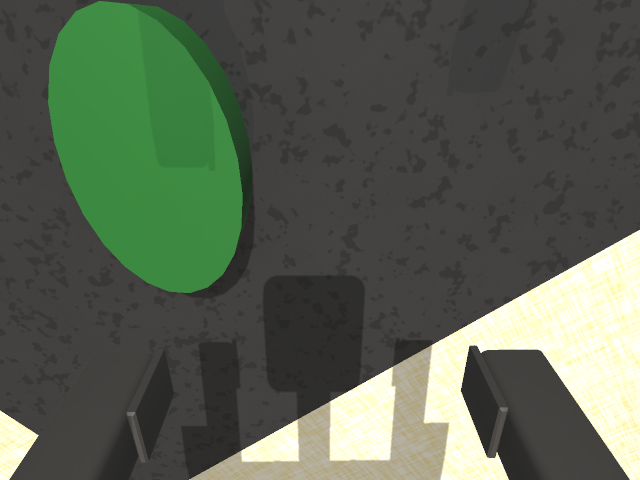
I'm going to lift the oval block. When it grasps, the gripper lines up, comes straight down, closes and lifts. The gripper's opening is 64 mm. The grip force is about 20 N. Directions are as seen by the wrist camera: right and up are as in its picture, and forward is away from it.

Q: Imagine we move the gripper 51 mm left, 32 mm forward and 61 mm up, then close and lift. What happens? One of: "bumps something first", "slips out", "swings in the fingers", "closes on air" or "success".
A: success
